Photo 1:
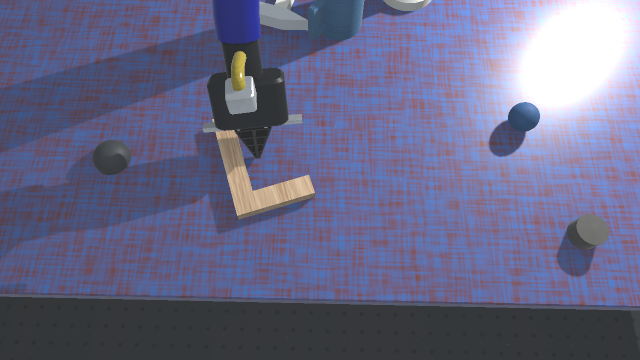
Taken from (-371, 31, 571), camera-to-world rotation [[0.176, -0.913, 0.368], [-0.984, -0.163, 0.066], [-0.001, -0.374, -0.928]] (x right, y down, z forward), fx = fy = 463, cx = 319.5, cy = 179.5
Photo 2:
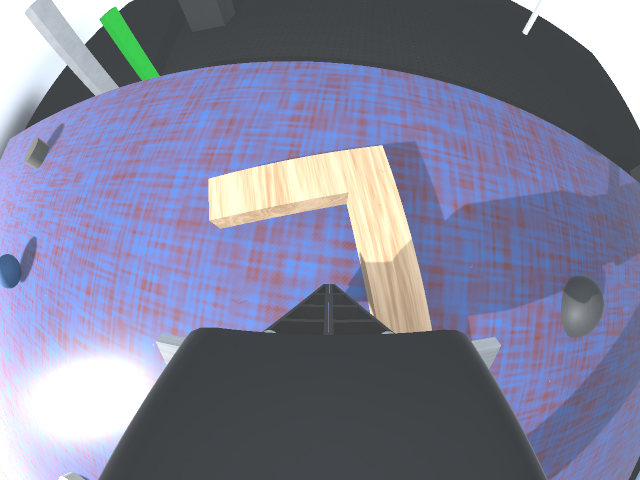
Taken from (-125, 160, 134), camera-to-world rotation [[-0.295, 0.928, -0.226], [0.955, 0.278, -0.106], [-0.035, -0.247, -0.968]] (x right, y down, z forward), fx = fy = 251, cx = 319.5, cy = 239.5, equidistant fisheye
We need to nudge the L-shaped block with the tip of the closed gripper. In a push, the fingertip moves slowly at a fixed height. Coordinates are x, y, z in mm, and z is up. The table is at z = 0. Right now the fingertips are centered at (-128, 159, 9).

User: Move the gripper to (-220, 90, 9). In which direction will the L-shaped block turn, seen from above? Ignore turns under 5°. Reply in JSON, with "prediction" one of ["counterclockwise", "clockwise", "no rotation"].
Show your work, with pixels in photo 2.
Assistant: The push goes from (329, 297) to (266, 123).
In photo 2, it goes mostly up.
The center of mass is at (349, 244).
The push's line passes left of the center of mass.
Pushing up, left of the center of mass, turns it clockwise.
Answer: {"prediction": "clockwise"}

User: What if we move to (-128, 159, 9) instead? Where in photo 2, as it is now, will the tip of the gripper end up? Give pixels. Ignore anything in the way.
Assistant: (329, 296)

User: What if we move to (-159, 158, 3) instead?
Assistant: (343, 240)

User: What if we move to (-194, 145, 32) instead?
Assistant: (339, 150)

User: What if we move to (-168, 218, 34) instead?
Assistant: (475, 241)
